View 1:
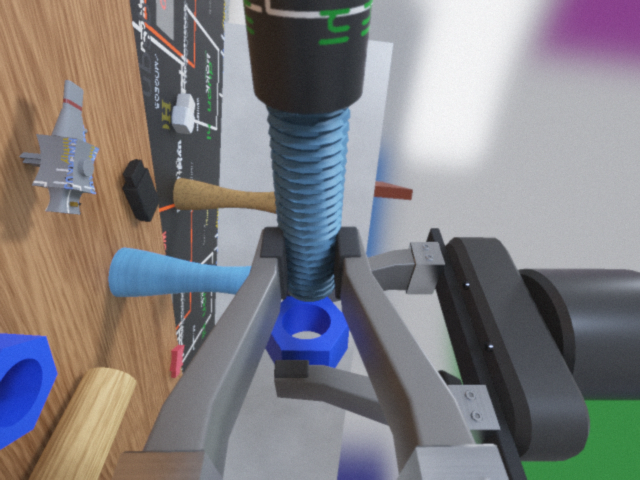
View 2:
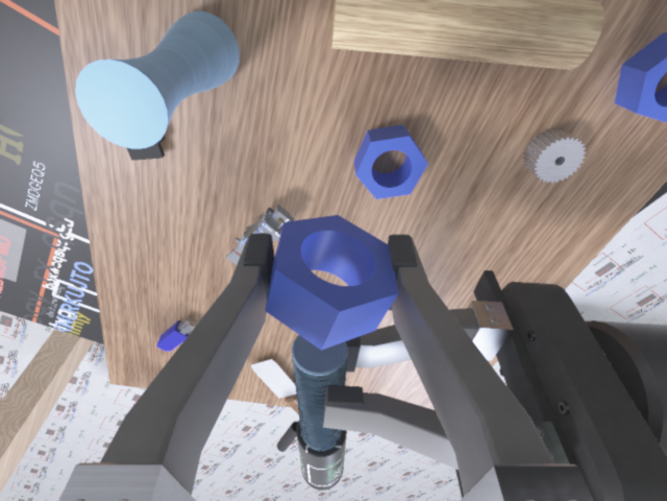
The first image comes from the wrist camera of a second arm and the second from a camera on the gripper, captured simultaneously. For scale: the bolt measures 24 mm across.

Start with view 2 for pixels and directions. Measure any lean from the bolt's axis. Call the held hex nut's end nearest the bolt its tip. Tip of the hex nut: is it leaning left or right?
Left.
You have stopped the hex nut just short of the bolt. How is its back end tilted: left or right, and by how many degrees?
Right, 15°
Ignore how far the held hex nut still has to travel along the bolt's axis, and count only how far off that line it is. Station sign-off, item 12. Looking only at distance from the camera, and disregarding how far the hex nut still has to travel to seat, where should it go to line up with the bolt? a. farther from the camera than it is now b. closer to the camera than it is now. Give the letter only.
b
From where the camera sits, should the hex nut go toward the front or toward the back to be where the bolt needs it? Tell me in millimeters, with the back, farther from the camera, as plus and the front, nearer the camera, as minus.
-1.7 mm
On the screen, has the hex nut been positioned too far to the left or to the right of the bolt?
It has been positioned too far to the right.
